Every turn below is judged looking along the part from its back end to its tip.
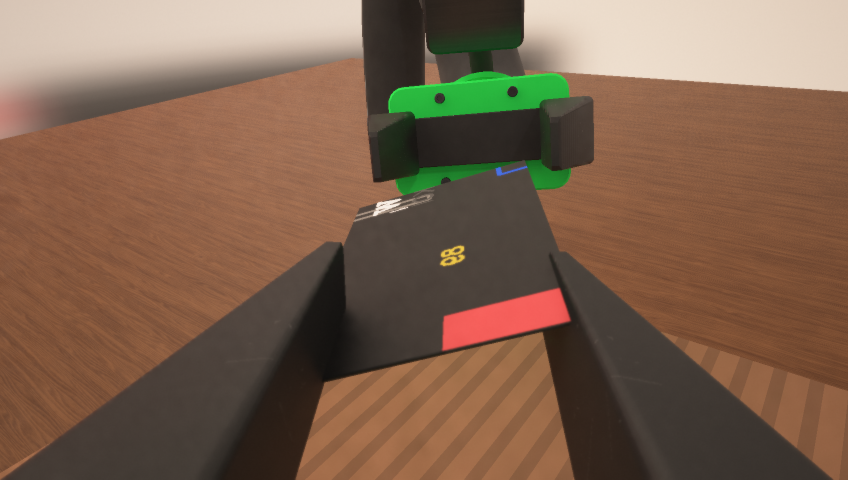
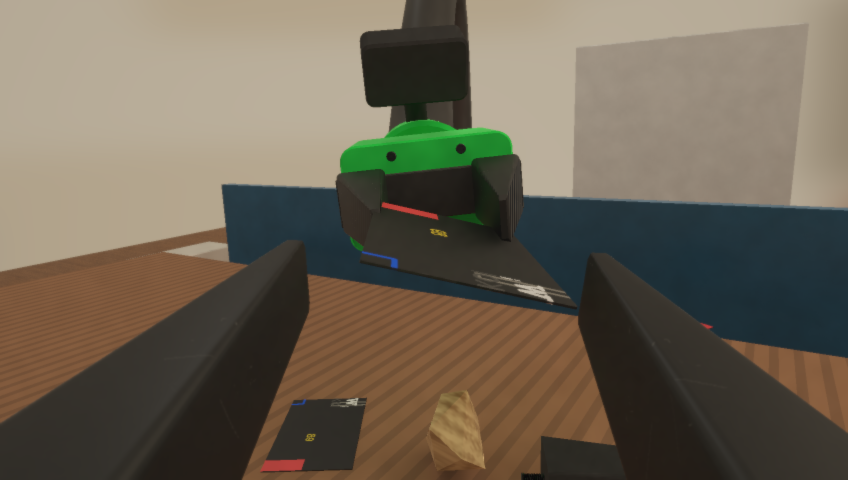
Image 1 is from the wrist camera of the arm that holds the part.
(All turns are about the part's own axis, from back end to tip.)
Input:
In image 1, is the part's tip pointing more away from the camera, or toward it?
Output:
Away

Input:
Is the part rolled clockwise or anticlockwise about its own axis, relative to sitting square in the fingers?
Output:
Anticlockwise
